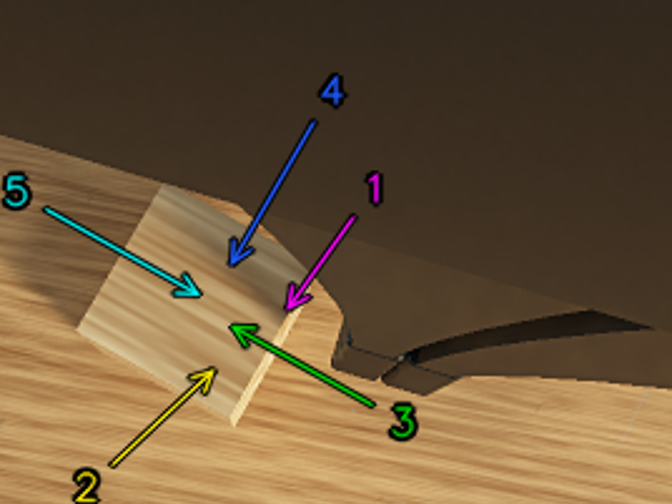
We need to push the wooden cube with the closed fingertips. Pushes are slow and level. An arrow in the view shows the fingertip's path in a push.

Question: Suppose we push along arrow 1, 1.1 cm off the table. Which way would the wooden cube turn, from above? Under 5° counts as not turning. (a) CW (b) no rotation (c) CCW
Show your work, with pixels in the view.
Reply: The push goes from (353, 217) to (288, 307).
In the view, it goes mostly down.
The center of mass is at (201, 313). Projected to the push's height, it's at (203, 318).
The push's line passes right of the center of mass.
Pushing down, right of the center of mass, turns it clockwise.
Answer: a
